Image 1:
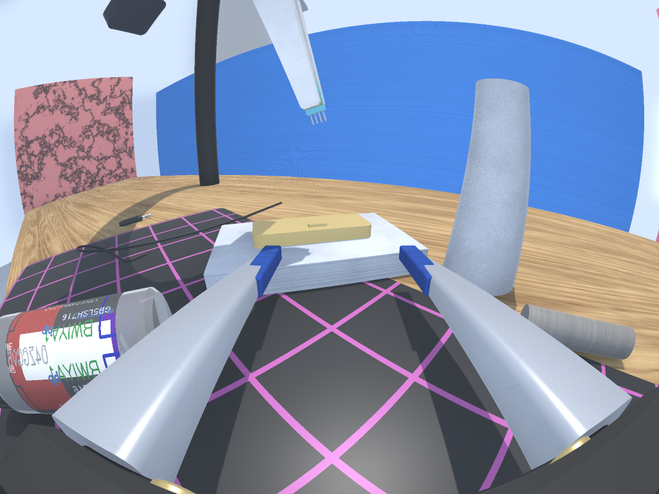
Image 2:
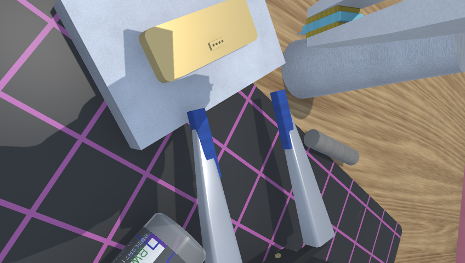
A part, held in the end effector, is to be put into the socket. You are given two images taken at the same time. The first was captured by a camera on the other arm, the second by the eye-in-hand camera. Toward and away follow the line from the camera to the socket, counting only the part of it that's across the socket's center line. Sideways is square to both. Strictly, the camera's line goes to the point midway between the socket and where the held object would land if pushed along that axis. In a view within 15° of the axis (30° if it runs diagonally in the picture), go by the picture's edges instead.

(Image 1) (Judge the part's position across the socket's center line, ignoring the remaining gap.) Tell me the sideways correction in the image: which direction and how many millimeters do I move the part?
Left, 1.8 mm

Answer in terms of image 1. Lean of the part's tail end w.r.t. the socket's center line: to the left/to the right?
left

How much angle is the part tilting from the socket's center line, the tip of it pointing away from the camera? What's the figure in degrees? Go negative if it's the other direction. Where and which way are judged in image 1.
-2

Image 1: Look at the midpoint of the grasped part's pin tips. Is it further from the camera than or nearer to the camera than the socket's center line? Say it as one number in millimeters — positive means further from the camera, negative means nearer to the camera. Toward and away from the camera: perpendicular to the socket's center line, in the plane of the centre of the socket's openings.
-8.4

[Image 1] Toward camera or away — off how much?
8.4 mm toward the camera.

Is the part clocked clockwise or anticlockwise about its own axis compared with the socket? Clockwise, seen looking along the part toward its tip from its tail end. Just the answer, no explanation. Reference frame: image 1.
clockwise

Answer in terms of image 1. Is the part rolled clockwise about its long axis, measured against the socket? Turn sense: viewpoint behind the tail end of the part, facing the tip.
yes
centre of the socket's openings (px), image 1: [317, 223]
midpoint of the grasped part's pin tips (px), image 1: [319, 122]
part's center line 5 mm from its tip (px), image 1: [317, 114]
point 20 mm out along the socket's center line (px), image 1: [317, 193]
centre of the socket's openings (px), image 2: [218, 43]
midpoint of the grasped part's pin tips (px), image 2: [304, 34]
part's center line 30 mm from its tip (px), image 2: [349, 17]
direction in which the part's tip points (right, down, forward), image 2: [-0.37, -0.07, 0.93]
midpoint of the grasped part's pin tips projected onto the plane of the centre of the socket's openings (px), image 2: [223, 56]
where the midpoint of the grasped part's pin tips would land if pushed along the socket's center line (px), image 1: [320, 227]

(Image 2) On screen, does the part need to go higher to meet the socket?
Yes

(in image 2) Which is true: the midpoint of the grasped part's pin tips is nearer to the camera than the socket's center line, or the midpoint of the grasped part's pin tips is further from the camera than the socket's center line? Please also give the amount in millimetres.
further, 0.9 mm

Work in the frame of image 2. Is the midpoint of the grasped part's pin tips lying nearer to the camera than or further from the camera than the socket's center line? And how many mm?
further, 0.9 mm

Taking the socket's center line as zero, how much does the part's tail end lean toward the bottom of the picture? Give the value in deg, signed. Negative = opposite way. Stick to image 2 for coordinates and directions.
-4

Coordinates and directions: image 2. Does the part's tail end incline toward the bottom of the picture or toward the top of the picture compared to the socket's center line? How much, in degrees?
up, 4°
